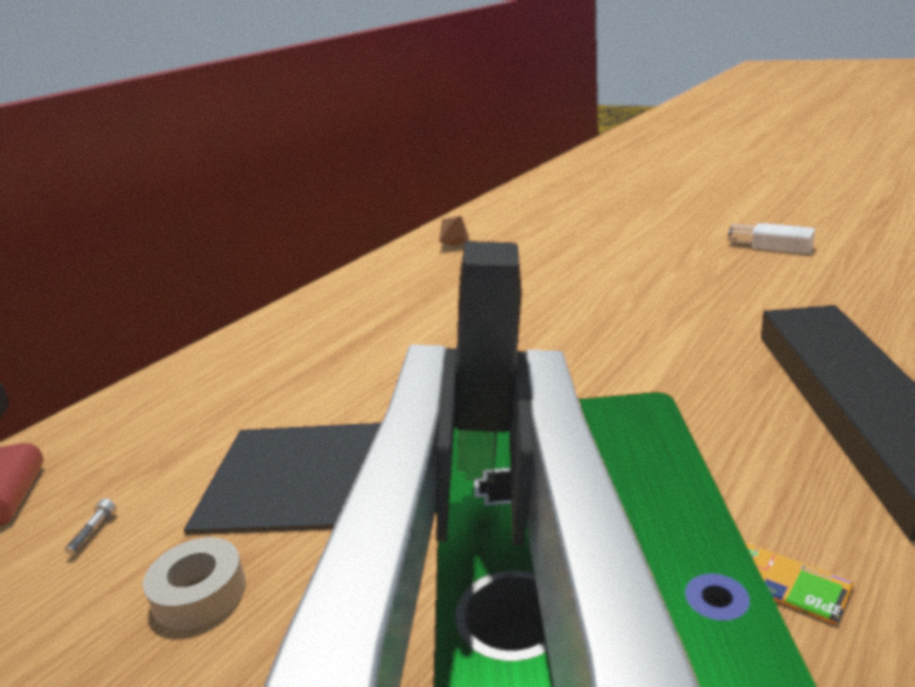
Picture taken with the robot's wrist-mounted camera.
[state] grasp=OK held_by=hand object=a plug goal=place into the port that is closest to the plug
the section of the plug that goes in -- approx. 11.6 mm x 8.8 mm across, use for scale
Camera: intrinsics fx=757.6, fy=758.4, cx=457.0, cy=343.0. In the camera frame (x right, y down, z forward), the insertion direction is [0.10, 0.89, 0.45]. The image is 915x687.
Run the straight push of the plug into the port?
Not yet. Tilt the plug's back end 7° left and 3° away from the camera, pivoting on its bottom. Turn it 2° counterclockwise, as seen from its back end. Move the plug 4.6 mm right and 2.1 mm away from the camera. Then guide it straight in.
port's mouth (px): (501, 486)
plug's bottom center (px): (480, 466)
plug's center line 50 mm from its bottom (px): (490, 276)
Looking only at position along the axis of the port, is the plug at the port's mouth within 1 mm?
no
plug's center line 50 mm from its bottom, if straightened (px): (458, 272)
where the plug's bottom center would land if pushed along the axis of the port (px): (482, 493)
